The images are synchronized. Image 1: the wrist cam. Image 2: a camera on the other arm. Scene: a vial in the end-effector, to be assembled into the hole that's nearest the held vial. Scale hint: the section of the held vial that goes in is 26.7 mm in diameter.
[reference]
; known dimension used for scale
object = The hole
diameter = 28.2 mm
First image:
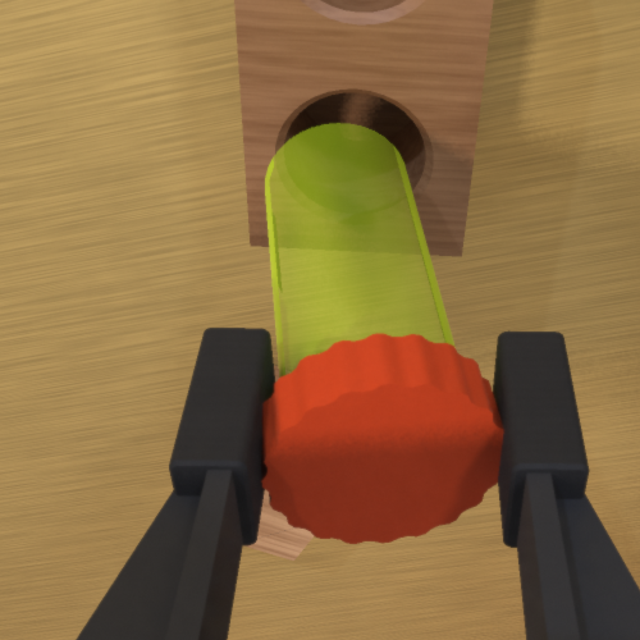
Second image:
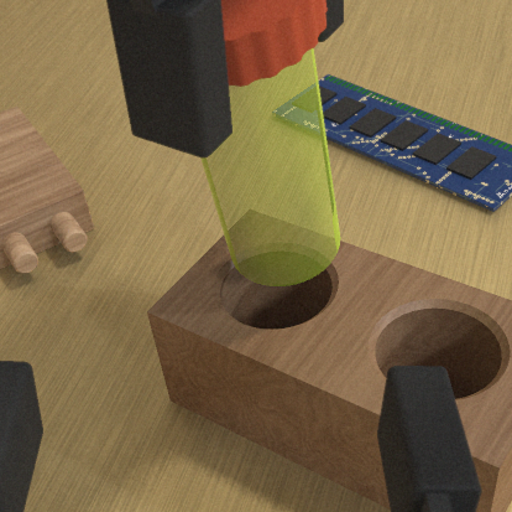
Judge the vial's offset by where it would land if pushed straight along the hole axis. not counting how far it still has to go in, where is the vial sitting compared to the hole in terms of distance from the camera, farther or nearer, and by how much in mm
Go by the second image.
farther, 1.2 mm

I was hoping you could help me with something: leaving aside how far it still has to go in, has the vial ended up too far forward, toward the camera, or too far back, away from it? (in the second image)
back

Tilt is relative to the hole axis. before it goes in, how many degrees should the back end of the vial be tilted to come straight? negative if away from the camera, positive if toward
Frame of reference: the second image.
-7°

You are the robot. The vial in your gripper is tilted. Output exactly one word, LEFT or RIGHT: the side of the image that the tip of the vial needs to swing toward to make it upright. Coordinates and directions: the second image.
LEFT

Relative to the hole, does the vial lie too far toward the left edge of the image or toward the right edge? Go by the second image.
It lies too far toward the right edge.

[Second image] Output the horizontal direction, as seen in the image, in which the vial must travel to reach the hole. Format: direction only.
left
